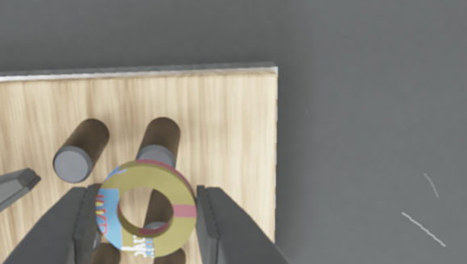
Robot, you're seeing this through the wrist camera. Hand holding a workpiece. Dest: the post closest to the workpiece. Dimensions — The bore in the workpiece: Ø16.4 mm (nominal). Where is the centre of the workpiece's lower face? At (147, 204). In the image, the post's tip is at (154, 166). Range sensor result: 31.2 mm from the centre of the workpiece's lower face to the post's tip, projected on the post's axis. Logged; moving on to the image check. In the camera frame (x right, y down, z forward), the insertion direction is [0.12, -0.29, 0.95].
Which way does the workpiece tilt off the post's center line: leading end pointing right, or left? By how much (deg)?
Right, 0.4°

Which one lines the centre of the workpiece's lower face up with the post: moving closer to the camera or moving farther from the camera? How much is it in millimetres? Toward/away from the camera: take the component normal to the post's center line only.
Farther, 2.5 mm

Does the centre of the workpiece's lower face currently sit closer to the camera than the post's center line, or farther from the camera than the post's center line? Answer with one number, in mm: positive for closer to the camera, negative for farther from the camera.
2.5

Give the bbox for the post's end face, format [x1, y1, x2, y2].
[137, 150, 172, 181]

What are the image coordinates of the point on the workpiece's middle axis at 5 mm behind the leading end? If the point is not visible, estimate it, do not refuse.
(145, 212)

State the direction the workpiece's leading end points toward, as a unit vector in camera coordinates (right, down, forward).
[0.13, -0.29, 0.95]

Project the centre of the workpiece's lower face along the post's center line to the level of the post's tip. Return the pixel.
(157, 160)

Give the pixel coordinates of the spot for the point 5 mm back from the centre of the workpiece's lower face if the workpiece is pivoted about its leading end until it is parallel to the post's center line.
(145, 212)
